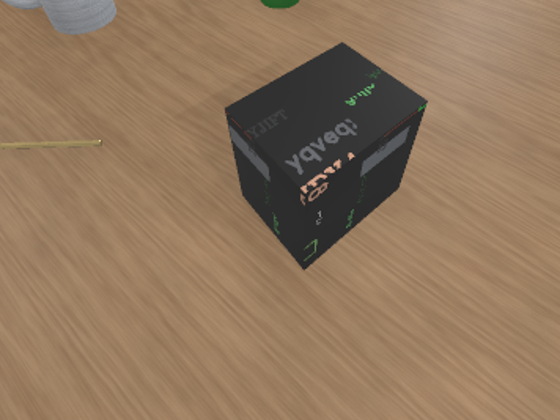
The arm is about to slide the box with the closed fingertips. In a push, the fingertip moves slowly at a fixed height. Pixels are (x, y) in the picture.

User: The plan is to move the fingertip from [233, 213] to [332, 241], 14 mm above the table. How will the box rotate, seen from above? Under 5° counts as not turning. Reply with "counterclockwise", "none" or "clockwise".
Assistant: counterclockwise
